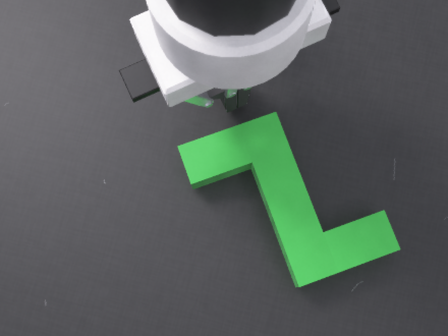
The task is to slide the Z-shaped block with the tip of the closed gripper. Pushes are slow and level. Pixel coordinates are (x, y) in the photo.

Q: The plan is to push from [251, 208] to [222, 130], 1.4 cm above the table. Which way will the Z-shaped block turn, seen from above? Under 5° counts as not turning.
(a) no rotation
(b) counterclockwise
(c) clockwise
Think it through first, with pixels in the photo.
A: In the photo, it goes mostly up.
The center of mass is at [285, 199].
The push's line passes left of the center of mass.
Pushing up, left of the center of mass, turns it clockwise.
Answer: c
